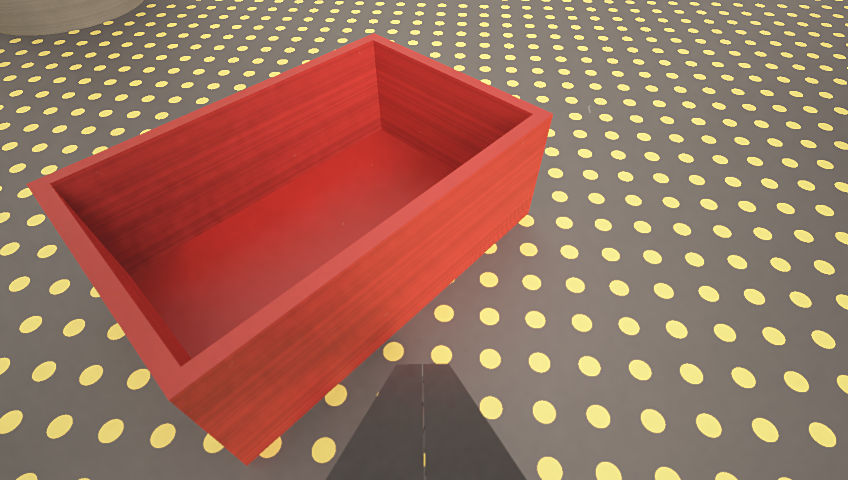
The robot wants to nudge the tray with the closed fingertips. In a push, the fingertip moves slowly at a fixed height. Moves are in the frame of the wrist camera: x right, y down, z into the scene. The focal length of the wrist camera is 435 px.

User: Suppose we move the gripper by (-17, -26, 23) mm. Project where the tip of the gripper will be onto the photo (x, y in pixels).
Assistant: (361, 259)

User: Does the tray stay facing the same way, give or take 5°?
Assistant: Yes.

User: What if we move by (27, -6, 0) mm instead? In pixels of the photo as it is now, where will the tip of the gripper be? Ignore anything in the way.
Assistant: (539, 351)

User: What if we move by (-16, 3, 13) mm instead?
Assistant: (363, 373)
